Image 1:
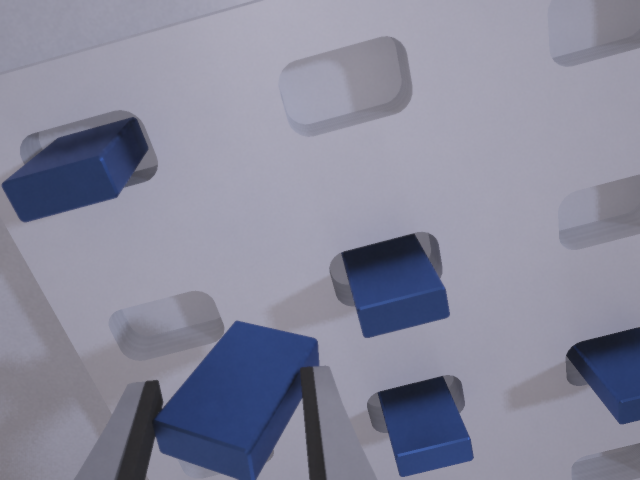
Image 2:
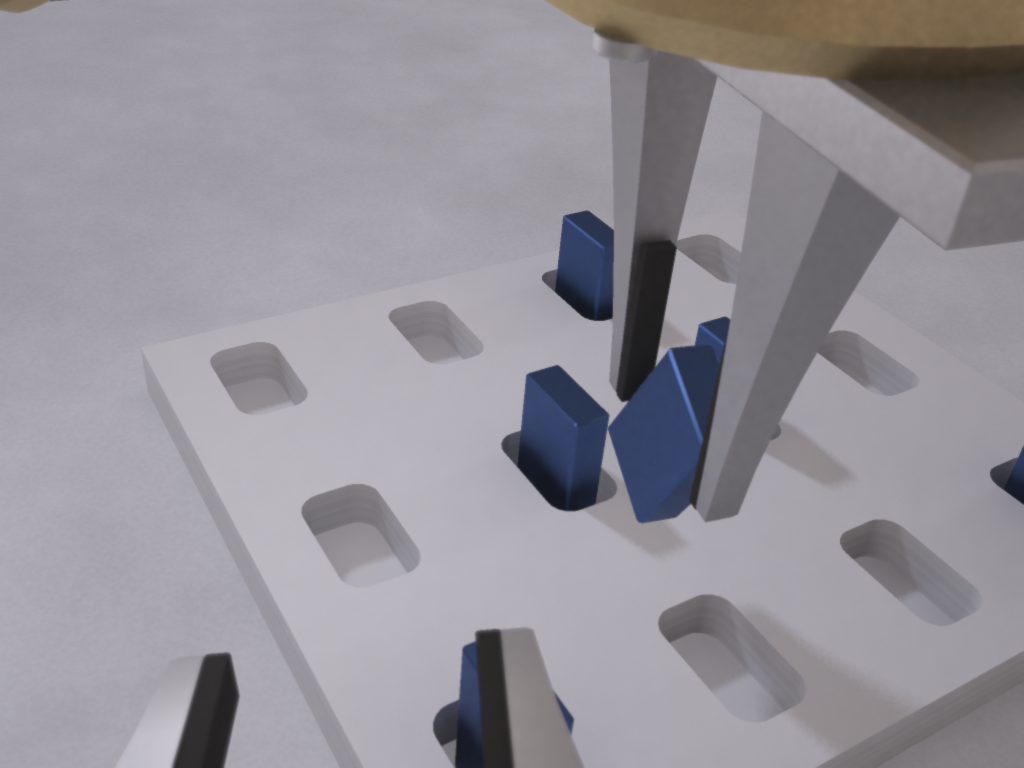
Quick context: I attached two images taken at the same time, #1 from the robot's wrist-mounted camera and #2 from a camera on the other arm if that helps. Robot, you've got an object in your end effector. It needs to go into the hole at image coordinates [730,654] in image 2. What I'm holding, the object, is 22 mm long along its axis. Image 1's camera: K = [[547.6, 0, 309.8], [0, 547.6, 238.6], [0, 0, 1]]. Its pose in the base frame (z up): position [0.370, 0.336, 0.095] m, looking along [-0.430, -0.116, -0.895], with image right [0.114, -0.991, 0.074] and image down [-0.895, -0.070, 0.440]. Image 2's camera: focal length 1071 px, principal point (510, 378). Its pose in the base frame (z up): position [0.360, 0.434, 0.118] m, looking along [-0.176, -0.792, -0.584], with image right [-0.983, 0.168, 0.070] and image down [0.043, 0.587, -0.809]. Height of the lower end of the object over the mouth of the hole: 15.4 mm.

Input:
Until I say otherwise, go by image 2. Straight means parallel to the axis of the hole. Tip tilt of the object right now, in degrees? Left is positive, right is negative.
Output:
+17.9°
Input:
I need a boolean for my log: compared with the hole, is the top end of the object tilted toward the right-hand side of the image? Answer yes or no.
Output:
yes
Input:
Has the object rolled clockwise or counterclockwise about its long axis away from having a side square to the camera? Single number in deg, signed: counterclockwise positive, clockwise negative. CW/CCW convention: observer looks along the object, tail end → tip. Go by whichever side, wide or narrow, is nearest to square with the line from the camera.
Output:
-34.1
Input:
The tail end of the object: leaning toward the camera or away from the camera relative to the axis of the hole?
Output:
Toward
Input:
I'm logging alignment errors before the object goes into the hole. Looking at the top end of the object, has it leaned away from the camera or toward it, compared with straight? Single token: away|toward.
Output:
toward
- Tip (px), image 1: (277, 343)
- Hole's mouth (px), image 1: (167, 326)
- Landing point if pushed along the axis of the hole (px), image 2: (626, 553)
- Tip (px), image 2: (641, 471)
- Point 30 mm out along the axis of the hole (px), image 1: (131, 455)
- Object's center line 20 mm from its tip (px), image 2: (702, 405)
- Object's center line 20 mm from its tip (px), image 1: (209, 440)
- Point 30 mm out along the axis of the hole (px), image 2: (780, 481)
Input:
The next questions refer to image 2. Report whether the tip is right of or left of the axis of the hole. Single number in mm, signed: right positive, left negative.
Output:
-16.6
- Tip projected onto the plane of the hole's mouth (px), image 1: (275, 291)
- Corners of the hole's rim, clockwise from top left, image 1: (102, 314), (208, 286), (229, 338), (128, 364)
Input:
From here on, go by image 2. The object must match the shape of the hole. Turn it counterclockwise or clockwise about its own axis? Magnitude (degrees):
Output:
Counterclockwise, 11.5 degrees
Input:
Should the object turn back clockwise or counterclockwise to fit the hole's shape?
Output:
counterclockwise
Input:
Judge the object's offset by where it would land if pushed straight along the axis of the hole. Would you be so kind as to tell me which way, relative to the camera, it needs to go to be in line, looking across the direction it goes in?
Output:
Toward the camera
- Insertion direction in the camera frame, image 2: [-0.07, 0.81, 0.58]
